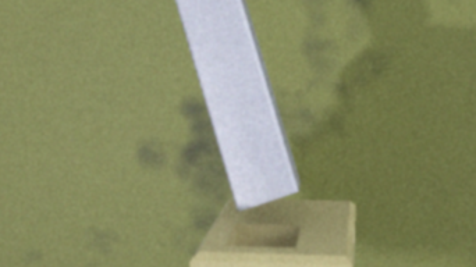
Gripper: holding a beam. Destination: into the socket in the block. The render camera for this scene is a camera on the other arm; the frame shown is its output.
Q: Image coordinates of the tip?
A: (269, 195)
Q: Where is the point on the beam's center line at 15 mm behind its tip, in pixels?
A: (242, 105)
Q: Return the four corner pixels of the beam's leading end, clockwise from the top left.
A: (242, 198), (300, 179), (299, 191), (236, 211)
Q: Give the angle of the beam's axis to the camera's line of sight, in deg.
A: 81
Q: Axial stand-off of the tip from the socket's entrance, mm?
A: 4 mm
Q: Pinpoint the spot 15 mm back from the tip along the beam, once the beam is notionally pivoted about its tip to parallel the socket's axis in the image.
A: (272, 101)
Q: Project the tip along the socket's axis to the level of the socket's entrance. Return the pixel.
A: (268, 221)
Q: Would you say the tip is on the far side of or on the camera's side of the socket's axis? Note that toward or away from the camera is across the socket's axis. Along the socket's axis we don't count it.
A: far side
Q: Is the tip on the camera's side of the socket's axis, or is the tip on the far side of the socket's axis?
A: far side
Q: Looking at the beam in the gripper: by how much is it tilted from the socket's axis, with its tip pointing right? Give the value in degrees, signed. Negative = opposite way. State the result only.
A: 19
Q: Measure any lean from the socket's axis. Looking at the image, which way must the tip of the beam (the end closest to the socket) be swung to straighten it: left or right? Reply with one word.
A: left
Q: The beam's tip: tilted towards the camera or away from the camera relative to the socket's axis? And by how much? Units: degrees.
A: 5° towards
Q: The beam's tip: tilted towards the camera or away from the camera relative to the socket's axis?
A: towards
